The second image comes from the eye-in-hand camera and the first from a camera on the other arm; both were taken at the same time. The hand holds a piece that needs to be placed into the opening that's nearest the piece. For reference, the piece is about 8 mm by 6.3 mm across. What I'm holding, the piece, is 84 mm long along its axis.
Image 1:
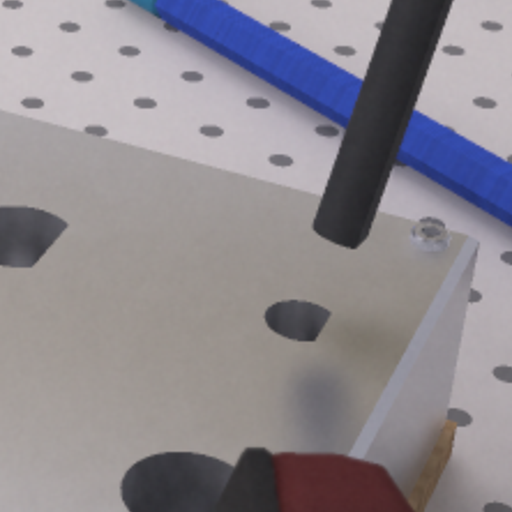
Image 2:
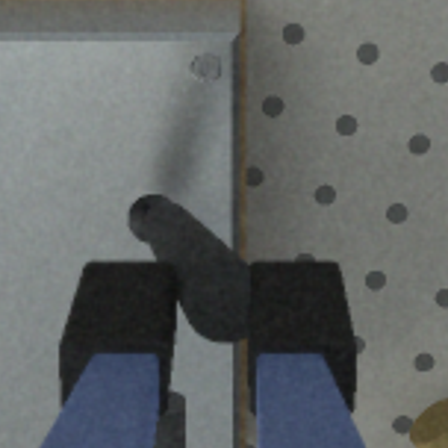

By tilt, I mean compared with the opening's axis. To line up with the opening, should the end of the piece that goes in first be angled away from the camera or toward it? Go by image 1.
away

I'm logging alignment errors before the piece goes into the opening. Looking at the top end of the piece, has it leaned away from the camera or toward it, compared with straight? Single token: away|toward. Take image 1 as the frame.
away

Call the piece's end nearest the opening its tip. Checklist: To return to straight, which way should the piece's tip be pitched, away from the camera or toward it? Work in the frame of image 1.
The tip should be pitched 14° away from the camera.

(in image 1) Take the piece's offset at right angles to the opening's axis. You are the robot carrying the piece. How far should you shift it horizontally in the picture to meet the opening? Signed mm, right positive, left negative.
-3.6 mm

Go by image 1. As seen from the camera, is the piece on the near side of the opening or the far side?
far

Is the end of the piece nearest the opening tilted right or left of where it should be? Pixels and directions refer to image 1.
left

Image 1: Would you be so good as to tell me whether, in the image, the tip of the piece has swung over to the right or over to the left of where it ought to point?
It has swung 10° over to the left.

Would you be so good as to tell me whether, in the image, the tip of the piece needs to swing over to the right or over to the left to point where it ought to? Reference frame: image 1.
It needs to swing 10° over to the right.
